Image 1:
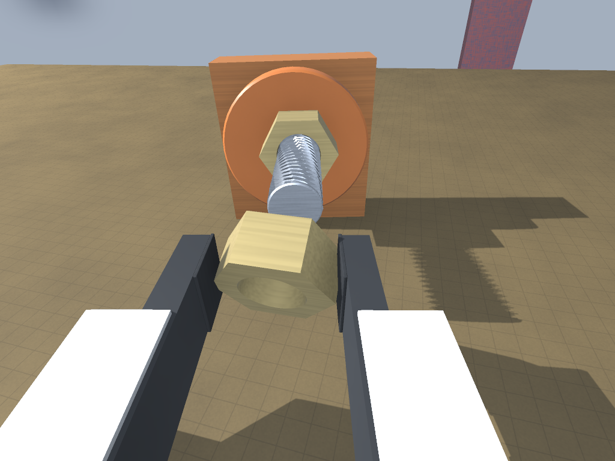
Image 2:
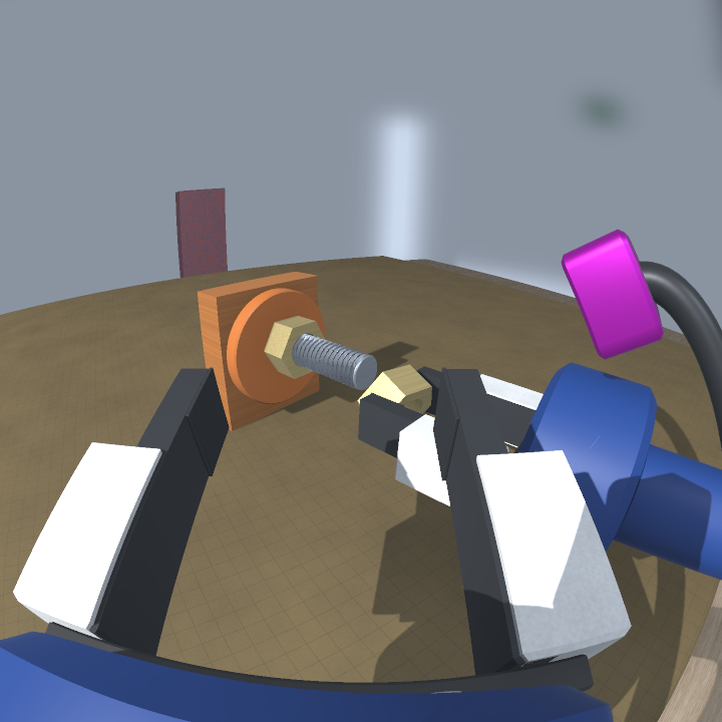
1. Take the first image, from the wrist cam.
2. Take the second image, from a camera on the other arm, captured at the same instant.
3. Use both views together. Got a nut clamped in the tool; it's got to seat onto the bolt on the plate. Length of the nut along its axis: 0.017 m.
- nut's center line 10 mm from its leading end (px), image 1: [277, 272]
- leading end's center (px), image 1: [284, 244]
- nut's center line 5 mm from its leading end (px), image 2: [391, 398]
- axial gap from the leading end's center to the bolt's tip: 14.8 mm
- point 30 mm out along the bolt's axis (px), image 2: [414, 391]
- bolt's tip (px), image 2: [366, 373]
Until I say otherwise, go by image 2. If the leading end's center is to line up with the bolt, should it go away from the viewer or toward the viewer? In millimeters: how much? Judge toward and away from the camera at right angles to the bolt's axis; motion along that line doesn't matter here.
0.3 mm away
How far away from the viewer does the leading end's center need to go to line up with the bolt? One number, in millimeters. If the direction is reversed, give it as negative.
0.3
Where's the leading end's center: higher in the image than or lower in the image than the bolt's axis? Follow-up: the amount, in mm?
5.3 mm lower
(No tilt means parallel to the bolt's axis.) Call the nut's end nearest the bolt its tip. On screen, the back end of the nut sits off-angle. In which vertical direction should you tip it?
Up
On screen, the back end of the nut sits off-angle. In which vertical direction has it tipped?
Down
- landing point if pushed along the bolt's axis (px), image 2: [362, 382]
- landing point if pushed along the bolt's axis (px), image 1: [287, 219]
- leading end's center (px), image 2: [385, 391]
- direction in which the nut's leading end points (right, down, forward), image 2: [-0.58, -0.63, 0.52]
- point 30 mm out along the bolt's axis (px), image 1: [290, 265]
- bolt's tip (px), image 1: [294, 208]
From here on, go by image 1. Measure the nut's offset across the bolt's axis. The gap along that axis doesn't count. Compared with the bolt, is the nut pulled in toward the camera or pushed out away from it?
Pushed out
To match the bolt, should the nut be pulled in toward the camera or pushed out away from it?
Pulled in
